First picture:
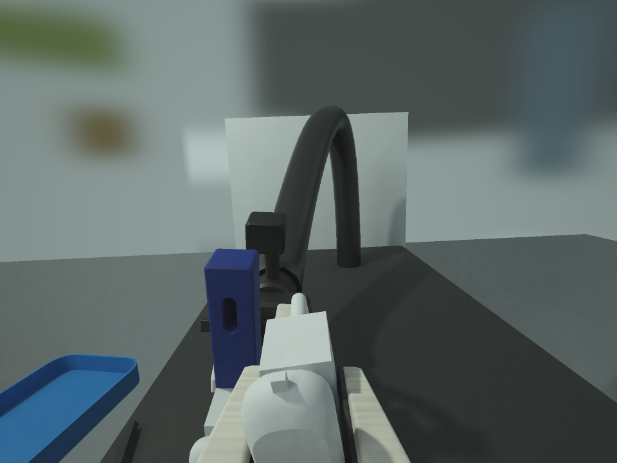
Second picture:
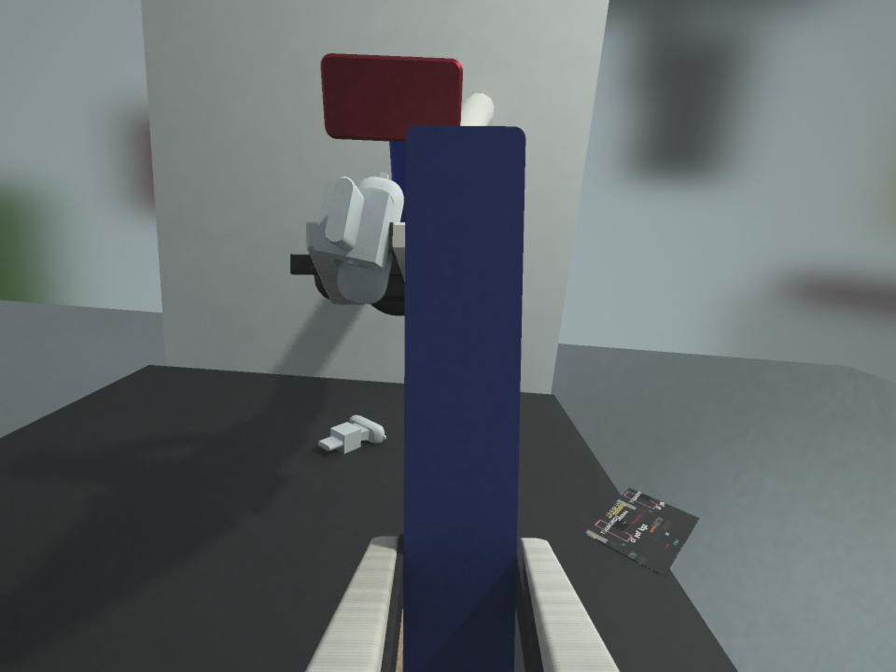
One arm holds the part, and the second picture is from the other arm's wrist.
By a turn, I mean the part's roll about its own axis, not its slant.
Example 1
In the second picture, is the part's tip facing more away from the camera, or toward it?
toward

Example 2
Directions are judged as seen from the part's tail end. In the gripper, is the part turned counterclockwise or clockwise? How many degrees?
11 deg counterclockwise

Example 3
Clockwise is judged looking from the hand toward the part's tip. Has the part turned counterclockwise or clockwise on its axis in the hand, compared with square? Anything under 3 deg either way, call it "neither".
counterclockwise
